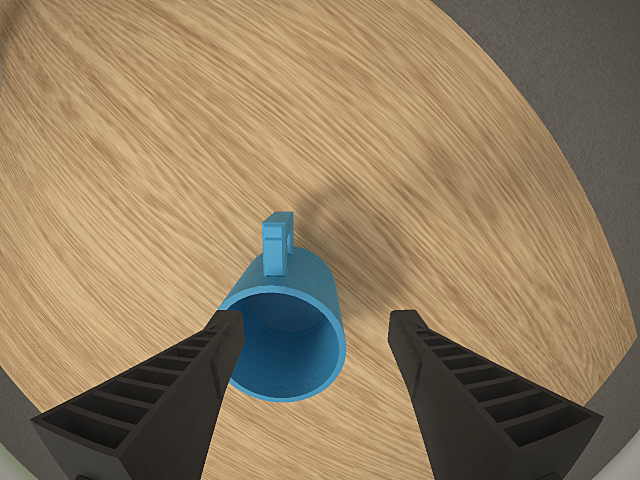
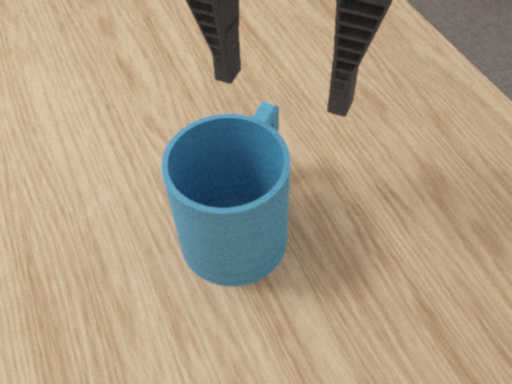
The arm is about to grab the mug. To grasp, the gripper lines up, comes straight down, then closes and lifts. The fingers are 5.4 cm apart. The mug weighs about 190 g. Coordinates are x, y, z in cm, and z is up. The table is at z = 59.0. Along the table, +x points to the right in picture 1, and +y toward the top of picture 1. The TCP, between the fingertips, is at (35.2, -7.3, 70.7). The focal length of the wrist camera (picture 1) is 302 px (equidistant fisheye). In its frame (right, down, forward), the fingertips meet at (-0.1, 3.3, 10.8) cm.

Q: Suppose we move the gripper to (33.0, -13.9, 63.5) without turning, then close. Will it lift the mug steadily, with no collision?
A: No.
